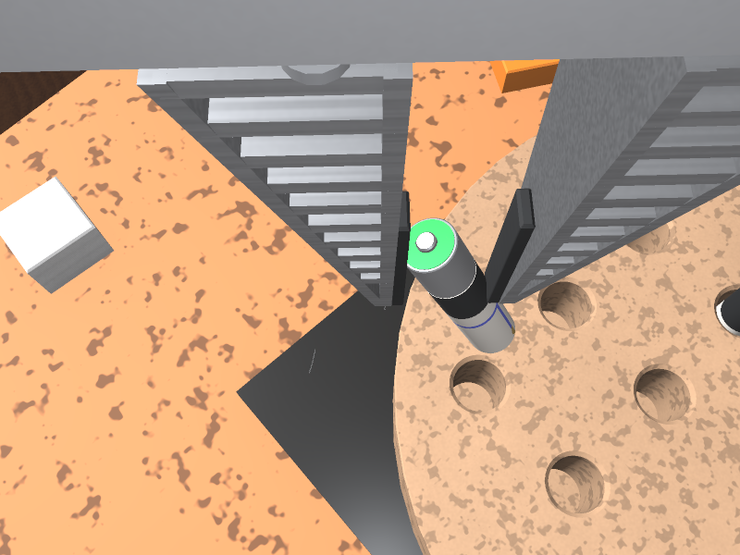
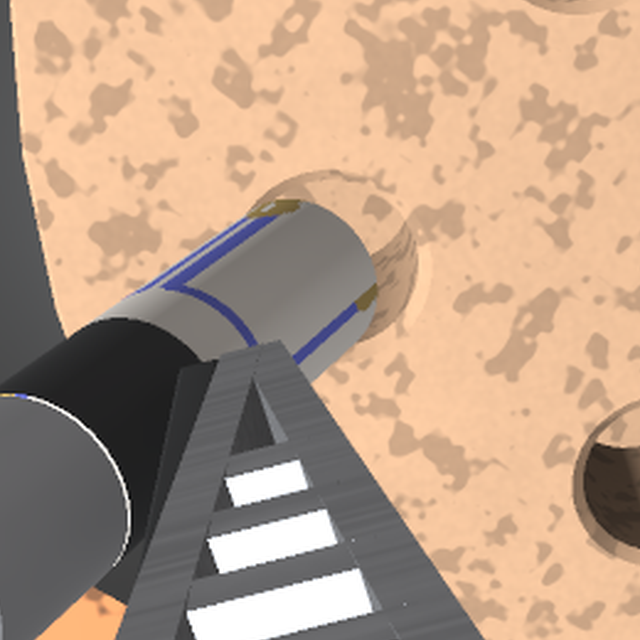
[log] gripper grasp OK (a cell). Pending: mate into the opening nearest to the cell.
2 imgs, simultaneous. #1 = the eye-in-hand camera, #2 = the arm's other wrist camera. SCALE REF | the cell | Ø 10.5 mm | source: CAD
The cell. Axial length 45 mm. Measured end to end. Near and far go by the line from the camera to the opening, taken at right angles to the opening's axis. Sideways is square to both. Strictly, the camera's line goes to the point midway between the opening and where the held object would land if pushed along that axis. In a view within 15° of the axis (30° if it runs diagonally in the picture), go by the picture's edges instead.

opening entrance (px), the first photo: [480, 384]
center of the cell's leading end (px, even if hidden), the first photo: [492, 331]
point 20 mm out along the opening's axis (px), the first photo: [491, 361]
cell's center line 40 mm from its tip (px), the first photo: [435, 254]
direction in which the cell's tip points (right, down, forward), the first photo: [0.39, 0.40, 0.83]
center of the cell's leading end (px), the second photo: [303, 277]
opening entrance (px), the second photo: [331, 268]
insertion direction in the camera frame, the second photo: [-0.05, -0.42, 0.91]
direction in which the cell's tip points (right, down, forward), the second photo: [0.33, -0.43, 0.84]
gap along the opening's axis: 22.0 mm
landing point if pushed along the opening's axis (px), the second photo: [312, 188]
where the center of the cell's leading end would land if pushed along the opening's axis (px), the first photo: [479, 359]

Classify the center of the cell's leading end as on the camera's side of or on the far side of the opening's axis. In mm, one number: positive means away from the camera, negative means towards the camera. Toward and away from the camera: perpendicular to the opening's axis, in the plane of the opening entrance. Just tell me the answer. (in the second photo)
-6.0

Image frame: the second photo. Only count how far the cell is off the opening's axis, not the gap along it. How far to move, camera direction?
6.0 mm away from the camera.

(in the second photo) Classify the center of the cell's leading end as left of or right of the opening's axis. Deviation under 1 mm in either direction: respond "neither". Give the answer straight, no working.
left

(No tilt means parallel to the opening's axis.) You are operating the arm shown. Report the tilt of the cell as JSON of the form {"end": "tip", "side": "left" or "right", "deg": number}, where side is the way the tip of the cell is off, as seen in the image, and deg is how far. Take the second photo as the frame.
{"end": "tip", "side": "right", "deg": 22}

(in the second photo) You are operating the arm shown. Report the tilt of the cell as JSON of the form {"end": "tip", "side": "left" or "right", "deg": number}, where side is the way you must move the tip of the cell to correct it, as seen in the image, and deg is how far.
{"end": "tip", "side": "left", "deg": 22}

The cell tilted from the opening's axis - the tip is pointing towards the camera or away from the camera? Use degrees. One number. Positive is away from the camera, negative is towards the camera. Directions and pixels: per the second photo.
-5

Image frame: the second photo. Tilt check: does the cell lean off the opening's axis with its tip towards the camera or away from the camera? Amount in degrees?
towards, 5 deg

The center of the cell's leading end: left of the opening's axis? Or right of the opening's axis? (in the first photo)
left

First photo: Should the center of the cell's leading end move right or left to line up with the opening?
right
